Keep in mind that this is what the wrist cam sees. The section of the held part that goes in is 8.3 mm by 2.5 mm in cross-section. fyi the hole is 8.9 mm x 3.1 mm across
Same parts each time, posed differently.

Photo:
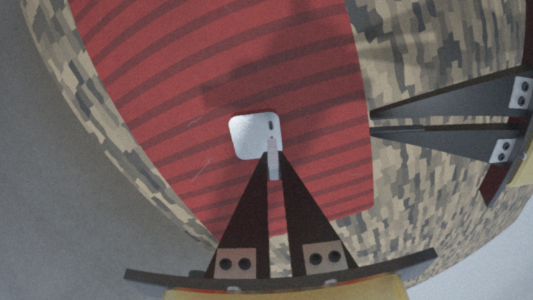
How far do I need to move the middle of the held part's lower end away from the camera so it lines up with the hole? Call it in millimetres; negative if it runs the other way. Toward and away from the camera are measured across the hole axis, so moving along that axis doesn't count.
-1.5

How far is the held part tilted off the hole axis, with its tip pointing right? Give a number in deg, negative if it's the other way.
0.0

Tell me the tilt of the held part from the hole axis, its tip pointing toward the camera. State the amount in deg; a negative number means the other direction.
0.0
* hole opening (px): [270, 125]
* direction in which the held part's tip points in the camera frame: [-0.06, -0.57, 0.82]
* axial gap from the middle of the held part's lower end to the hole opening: 22.6 mm

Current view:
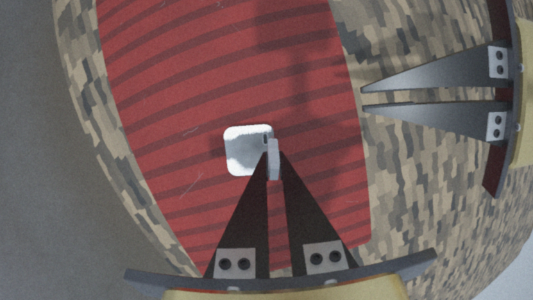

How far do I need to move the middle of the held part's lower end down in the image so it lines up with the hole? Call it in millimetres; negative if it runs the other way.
3.9

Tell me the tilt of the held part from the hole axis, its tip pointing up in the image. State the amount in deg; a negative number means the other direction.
16.7
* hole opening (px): [265, 139]
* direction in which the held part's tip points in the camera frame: [-0.06, -0.58, 0.82]

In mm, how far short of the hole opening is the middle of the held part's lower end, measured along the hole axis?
Can't tell exactly from nearly end-on: roughly 16 to 36 mm. A look from the side would settle it.

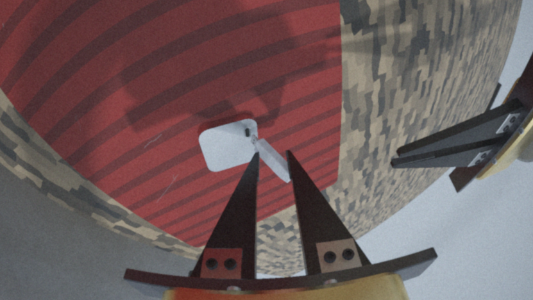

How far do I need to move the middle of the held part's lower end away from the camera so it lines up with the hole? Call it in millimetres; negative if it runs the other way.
-2.7

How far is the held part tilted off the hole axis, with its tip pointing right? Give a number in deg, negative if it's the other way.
-16.0

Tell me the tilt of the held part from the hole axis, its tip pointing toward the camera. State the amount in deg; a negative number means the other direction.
18.8
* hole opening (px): [247, 132]
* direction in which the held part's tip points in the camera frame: [-0.68, -0.68, 0.29]
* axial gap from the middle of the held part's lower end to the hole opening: 4.5 mm

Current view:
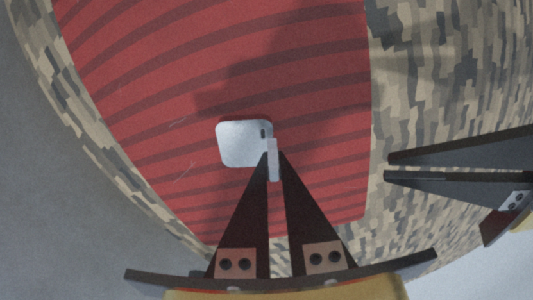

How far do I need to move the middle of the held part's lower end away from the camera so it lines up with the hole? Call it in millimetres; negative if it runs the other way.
-5.1

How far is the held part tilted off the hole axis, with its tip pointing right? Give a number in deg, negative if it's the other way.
0.0

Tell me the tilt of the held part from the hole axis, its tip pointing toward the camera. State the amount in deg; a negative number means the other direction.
-0.7
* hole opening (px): [262, 133]
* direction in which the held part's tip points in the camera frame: [-0.06, -0.62, 0.78]
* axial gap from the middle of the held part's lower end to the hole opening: 0.2 mm

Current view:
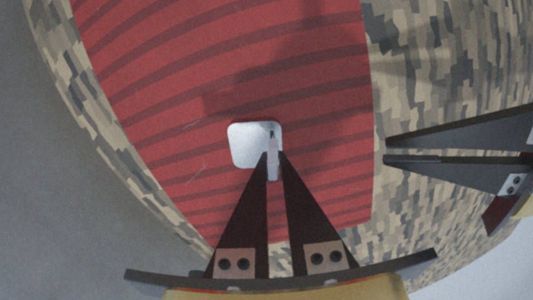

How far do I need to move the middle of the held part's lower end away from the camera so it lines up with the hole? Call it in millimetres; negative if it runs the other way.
0.5

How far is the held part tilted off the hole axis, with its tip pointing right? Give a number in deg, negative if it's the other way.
2.4

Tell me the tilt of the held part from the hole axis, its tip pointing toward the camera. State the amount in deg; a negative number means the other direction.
0.3
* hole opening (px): [272, 135]
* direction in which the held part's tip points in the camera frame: [0.00, -0.58, 0.81]
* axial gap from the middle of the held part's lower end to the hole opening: 8.7 mm

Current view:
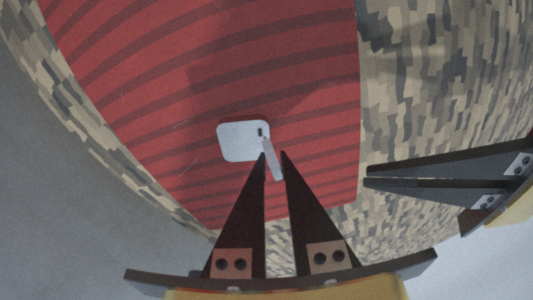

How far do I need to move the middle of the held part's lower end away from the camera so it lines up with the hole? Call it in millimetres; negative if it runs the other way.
2.8

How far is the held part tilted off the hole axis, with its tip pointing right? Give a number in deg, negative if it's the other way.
-8.0

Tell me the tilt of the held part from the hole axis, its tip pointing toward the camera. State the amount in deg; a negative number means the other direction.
-8.7
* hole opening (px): [260, 132]
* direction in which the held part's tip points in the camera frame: [-0.23, -0.58, 0.78]
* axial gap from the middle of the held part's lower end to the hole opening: 13.5 mm

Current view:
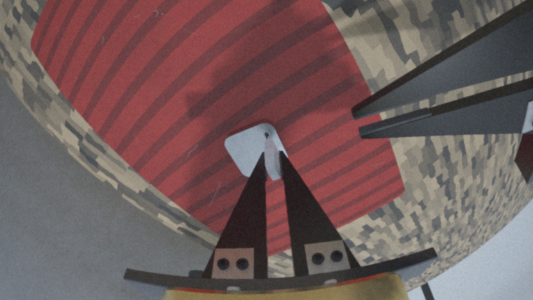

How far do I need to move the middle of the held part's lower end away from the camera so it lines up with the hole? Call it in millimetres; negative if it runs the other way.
-0.2

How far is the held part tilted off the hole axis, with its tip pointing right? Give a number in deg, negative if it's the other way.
-1.1

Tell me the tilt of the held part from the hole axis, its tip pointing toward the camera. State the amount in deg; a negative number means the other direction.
-0.4
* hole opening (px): [267, 136]
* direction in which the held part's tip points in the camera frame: [-0.08, -0.57, 0.82]
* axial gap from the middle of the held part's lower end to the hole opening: 5.1 mm

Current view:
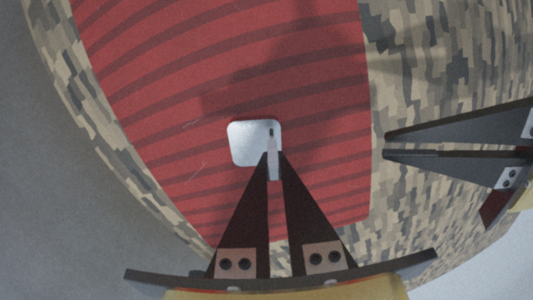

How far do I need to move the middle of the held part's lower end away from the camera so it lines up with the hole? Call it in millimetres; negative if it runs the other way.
0.0

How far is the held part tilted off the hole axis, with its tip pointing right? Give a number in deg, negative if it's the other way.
0.0

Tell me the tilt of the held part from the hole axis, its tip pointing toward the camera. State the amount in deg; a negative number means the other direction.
0.0
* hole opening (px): [271, 133]
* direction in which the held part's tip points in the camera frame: [-0.06, -0.58, 0.82]
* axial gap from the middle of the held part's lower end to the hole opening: 11.4 mm
